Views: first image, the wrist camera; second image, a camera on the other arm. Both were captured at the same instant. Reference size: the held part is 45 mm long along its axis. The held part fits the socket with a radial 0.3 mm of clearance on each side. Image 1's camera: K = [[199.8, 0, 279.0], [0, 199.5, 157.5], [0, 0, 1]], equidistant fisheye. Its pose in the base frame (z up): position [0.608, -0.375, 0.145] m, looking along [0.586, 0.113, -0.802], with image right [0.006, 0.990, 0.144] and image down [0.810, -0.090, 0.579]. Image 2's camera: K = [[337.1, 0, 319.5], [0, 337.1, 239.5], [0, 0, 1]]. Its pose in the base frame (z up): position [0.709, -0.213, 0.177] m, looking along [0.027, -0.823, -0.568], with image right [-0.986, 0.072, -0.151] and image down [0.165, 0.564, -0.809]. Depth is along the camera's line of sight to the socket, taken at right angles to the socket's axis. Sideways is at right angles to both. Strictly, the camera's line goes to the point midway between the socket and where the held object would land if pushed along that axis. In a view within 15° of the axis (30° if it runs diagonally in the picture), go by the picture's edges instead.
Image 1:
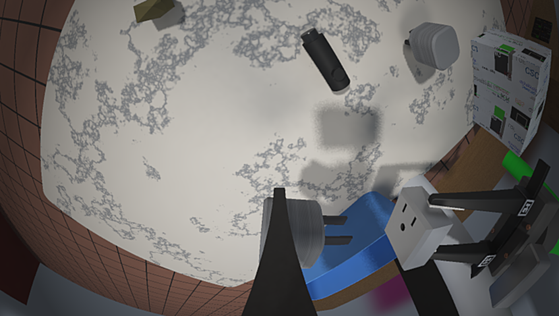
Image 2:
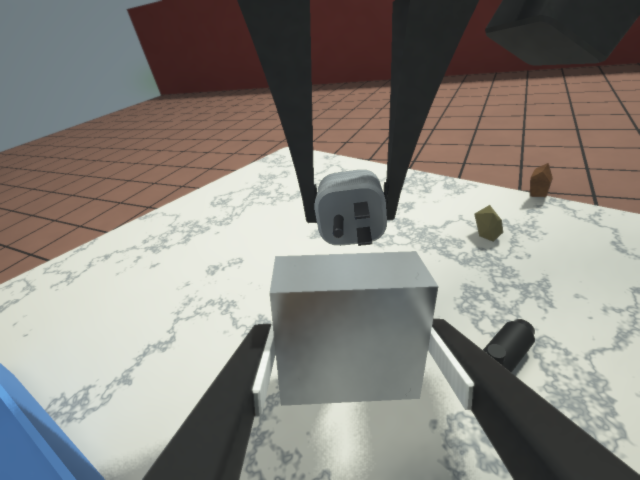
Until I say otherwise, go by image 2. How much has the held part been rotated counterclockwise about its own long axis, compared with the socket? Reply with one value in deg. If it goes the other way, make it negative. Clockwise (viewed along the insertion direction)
-8
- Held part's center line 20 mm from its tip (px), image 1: (309, 235)
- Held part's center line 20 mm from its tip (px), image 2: (350, 214)
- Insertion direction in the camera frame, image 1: [1.00, 0.00, 0.00]
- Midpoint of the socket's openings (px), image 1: (406, 220)
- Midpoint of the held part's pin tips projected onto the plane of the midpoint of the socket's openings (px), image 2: (369, 291)
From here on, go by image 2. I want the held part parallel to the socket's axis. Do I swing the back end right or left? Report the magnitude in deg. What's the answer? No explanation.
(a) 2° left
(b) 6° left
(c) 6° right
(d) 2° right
b
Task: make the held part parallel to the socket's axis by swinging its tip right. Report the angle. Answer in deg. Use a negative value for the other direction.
6
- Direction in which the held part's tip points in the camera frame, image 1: [0.99, 0.09, 0.05]
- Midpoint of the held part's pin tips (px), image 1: (344, 235)
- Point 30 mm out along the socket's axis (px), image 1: (364, 226)
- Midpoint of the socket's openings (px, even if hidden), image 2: (368, 305)
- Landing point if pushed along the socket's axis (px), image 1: (409, 226)
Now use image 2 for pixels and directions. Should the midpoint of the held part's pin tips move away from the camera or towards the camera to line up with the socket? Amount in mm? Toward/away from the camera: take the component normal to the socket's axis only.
5.4 mm away
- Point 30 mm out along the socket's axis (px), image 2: (355, 259)
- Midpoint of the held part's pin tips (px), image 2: (351, 232)
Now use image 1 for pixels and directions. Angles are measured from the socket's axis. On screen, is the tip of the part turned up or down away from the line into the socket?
down
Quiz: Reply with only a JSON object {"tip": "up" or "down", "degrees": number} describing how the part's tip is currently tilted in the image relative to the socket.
{"tip": "down", "degrees": 4}
